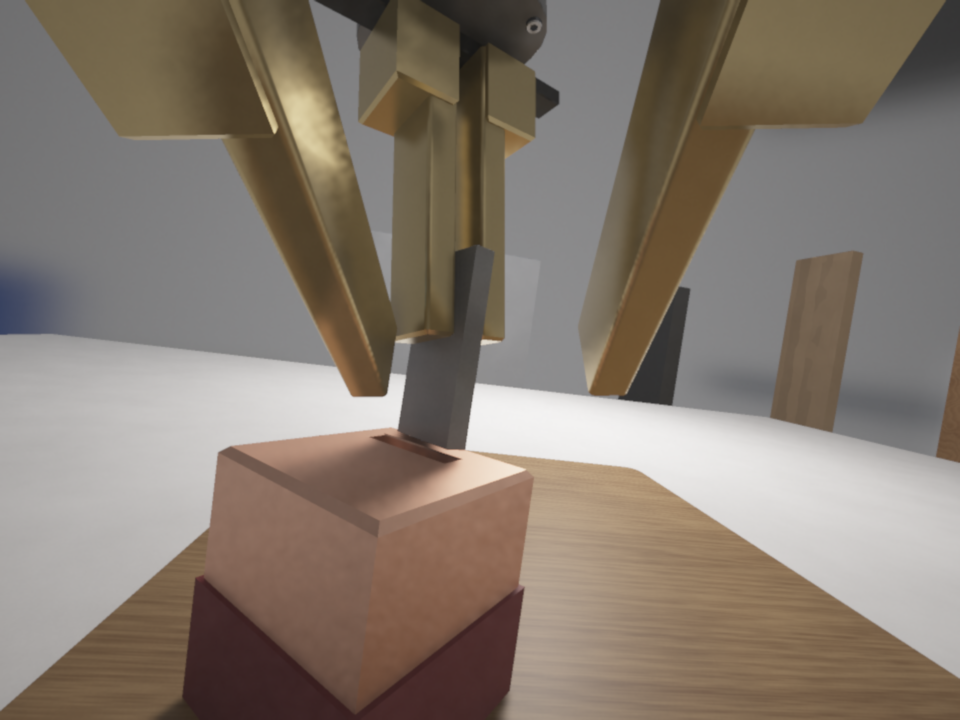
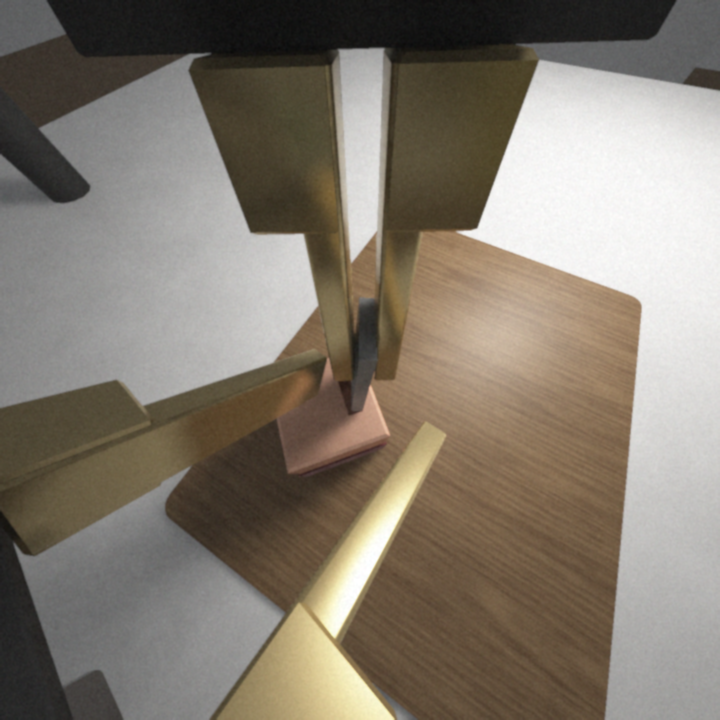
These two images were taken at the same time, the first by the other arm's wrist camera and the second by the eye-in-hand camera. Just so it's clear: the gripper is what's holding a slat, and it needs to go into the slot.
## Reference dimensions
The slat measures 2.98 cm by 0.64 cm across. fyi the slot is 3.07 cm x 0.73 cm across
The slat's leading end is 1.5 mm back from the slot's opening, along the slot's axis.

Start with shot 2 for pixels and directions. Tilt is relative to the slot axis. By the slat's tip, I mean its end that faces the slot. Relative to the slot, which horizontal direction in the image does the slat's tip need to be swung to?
Right
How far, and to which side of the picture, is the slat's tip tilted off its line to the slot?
4° to the left
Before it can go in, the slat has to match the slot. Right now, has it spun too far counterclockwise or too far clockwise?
clockwise
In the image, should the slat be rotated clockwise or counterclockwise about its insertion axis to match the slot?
counterclockwise
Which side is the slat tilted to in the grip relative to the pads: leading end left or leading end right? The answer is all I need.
Left
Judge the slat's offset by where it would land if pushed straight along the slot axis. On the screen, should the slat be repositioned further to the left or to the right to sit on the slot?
It should be repositioned further to the left.
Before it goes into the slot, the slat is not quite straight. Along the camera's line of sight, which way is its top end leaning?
Away from the camera
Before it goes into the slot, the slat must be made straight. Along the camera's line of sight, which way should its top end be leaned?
Toward the camera
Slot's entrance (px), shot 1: (411, 446)
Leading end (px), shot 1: (428, 440)
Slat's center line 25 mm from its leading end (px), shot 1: (441, 358)
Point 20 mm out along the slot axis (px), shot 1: (420, 378)
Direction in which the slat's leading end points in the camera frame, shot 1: [-0.15, 0.99, -0.06]
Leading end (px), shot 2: (357, 386)
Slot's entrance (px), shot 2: (346, 388)
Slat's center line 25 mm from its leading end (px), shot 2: (360, 365)
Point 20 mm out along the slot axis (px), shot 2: (345, 376)
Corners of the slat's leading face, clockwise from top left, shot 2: (351, 363), (362, 363), (362, 411), (351, 410)
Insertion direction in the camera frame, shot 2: [-0.01, 0.42, 0.91]
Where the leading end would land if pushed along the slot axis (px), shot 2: (357, 386)
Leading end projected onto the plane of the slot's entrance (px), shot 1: (427, 445)
